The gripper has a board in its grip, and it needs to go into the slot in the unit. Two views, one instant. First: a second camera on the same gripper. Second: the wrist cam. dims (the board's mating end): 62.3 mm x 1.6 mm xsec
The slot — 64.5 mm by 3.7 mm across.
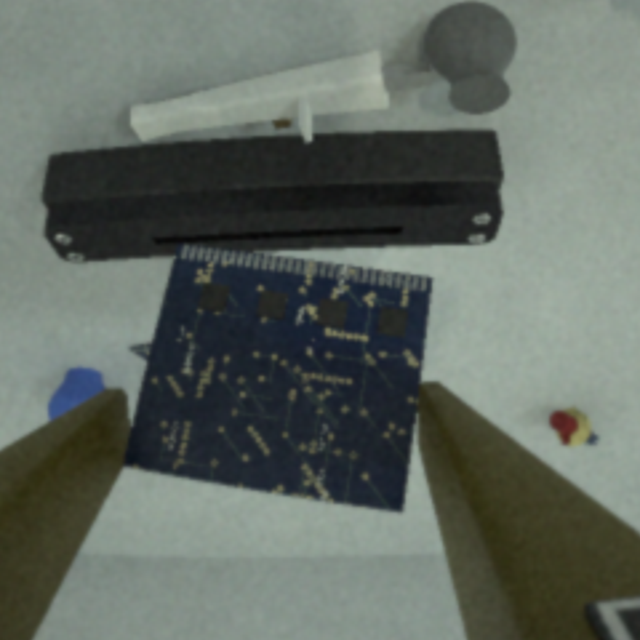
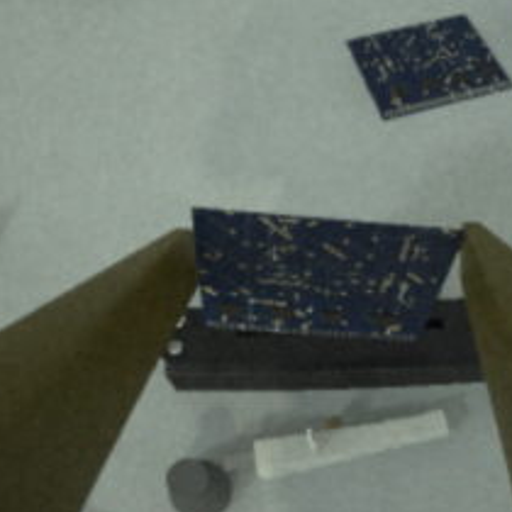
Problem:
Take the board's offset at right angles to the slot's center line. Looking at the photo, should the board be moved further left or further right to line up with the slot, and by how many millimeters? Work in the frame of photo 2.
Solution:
Further right, 8 mm

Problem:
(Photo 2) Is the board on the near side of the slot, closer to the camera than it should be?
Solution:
Yes

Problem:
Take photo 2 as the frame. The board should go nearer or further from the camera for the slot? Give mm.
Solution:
Further, 6 mm.

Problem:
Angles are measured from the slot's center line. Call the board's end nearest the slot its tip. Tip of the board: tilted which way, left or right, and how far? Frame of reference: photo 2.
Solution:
10° to the left

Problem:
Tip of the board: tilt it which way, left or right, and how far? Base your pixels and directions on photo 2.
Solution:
10° to the right
